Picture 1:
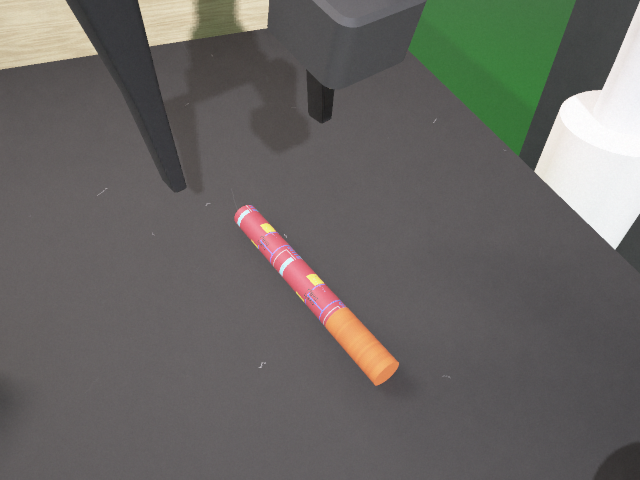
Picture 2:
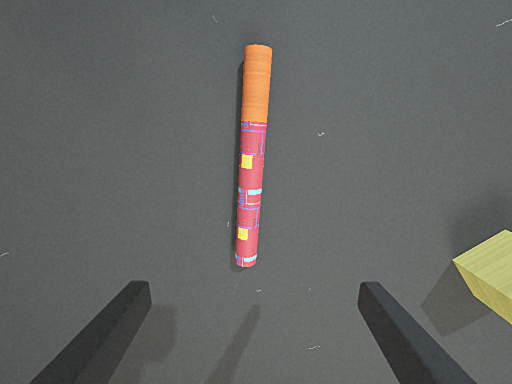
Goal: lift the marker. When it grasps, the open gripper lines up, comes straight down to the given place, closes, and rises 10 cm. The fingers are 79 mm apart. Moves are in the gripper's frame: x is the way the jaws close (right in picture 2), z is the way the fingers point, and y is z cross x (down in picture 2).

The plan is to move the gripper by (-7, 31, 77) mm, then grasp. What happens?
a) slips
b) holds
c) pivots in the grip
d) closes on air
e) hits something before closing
b

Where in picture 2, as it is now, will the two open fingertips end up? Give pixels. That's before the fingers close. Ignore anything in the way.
(193, 254) and (298, 255)

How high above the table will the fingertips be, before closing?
7 mm

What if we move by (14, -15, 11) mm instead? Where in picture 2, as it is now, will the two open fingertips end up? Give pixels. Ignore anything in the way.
(193, 242) and (386, 243)

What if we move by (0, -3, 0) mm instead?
(149, 286) and (359, 287)
